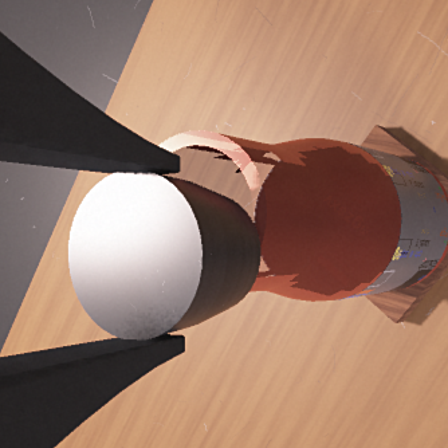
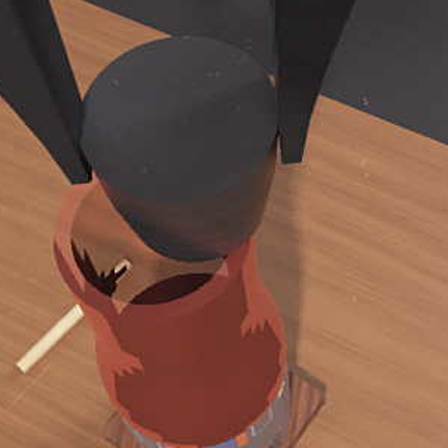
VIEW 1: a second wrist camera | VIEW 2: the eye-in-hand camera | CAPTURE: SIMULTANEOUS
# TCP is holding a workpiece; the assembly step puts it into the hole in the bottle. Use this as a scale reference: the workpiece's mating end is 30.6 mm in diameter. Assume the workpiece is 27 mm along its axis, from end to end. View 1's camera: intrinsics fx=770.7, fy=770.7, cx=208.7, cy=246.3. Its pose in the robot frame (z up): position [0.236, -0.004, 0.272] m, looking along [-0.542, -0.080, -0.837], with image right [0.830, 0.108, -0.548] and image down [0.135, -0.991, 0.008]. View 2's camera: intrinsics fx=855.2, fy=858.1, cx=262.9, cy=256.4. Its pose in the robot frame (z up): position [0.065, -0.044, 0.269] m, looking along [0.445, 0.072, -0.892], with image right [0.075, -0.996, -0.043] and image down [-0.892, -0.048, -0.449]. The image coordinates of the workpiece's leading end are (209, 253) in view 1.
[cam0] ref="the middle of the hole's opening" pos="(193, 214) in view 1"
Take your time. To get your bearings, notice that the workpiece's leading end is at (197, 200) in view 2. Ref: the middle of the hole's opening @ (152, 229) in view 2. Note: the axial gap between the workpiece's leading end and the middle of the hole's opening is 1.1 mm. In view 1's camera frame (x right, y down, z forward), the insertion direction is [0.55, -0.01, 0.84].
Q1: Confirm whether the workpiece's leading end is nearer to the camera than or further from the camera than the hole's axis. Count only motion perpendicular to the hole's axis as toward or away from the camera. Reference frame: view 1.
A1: nearer
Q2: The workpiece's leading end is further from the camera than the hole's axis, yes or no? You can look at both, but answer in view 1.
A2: no
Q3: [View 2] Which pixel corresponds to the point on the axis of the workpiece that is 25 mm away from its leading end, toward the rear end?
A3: (179, 122)
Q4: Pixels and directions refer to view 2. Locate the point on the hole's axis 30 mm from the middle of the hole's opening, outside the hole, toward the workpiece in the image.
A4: (121, 137)
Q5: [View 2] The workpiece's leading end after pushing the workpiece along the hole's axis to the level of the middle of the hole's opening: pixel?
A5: (197, 203)
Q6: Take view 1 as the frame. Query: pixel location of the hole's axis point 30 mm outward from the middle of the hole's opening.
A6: (104, 209)
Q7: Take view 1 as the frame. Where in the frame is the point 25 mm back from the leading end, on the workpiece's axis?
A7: (137, 255)
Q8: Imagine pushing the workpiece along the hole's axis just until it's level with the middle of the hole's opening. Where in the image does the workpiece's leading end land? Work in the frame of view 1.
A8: (211, 253)
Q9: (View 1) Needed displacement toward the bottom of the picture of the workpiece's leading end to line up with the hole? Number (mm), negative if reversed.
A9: -8.6
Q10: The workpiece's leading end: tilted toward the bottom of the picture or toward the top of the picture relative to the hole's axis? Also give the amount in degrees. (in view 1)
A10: 0°
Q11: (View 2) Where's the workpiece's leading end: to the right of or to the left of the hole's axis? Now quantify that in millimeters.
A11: right, 9.5 mm
